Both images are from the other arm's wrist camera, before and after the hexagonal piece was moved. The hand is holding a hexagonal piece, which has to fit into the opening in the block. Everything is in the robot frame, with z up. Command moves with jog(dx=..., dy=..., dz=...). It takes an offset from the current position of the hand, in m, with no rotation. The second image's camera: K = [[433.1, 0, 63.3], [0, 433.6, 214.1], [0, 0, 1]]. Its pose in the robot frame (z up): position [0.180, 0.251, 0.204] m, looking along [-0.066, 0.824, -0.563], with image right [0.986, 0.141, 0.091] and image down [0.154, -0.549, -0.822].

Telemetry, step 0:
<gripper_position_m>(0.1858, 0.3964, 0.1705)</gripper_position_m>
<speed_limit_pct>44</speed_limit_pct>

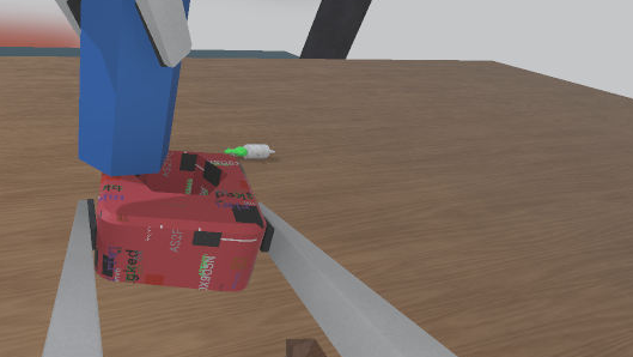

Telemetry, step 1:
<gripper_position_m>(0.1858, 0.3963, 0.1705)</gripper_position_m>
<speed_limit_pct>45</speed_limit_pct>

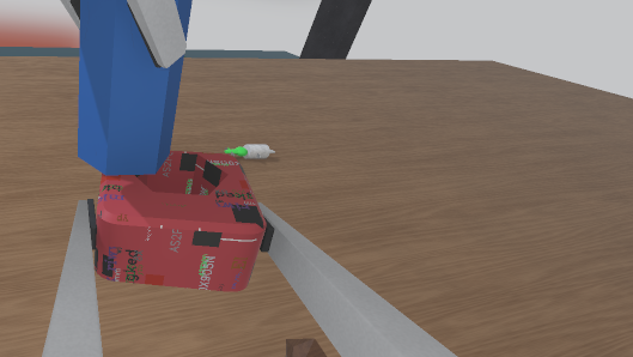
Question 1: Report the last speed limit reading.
45%

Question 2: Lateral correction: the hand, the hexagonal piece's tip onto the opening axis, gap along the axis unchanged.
jog(dx=0.0182, dy=-0.0095, dz=0.0017)

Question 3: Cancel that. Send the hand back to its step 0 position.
jog(dx=0.0000, dy=0.0001, dz=0.0000)
